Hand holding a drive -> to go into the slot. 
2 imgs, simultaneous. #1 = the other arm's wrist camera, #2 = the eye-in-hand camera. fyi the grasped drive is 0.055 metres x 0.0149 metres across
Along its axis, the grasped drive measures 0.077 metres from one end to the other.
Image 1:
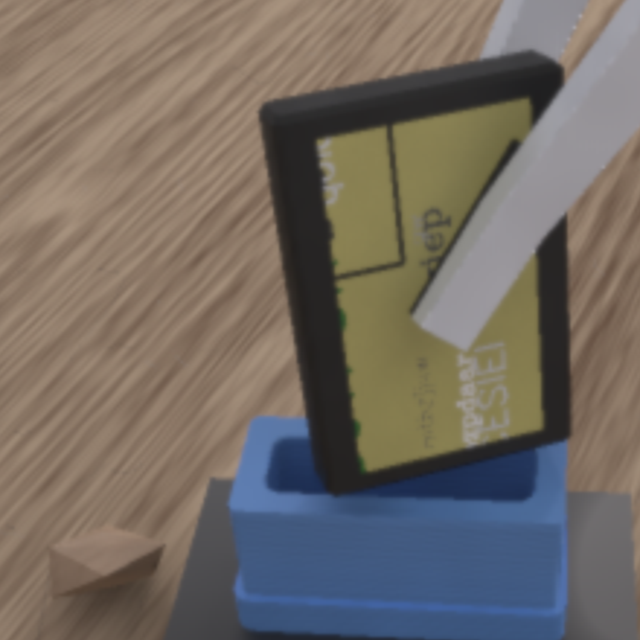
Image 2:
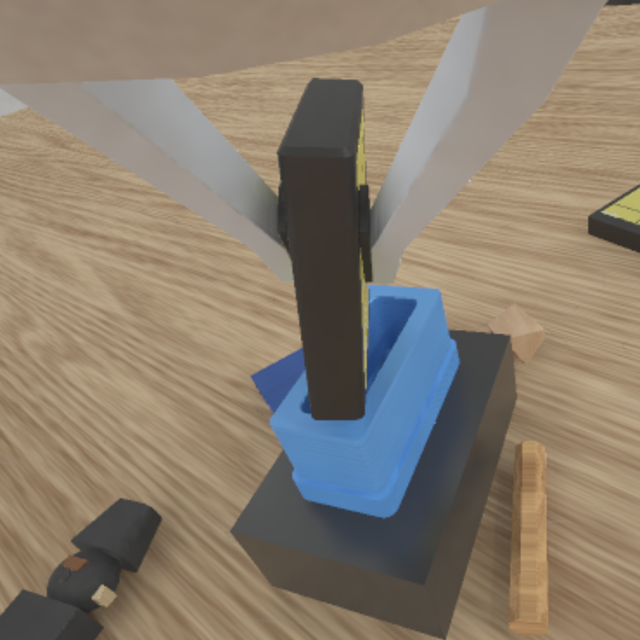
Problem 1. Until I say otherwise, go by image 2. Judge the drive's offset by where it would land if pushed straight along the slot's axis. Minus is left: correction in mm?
7 mm

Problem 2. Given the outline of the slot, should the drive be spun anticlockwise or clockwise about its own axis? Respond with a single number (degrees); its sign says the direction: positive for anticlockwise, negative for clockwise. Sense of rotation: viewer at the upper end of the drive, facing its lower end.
-23

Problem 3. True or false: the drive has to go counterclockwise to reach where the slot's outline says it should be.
False.

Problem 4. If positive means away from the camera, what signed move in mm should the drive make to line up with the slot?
+7 mm

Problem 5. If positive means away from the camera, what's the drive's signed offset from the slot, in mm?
-7 mm

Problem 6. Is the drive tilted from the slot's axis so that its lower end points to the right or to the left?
Left

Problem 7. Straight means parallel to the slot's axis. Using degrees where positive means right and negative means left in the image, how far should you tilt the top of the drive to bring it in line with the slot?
-12°
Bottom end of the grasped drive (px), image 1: [443, 456]
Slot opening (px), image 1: [400, 467]
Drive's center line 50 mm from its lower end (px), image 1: [422, 228]
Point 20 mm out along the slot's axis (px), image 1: [398, 394]
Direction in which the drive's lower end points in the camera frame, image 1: [0.12, 0.81, 0.57]
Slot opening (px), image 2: [363, 349]
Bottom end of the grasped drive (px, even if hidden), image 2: [344, 358]
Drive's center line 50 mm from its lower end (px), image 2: [334, 214]
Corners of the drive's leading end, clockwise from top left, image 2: [331, 309], [365, 309], [360, 419], [316, 420]
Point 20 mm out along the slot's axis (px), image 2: [347, 302]
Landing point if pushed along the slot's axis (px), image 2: [347, 368]
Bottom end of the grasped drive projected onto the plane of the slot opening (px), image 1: [443, 472]
